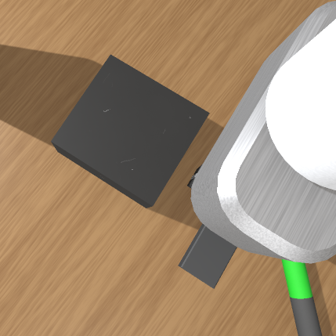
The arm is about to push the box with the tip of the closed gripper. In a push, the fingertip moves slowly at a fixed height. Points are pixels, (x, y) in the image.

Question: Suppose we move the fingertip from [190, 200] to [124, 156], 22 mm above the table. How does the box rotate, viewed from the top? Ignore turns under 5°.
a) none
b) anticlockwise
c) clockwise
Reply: c

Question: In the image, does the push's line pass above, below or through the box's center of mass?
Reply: Below it

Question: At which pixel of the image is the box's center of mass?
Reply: [128, 133]

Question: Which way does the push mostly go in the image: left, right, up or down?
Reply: left
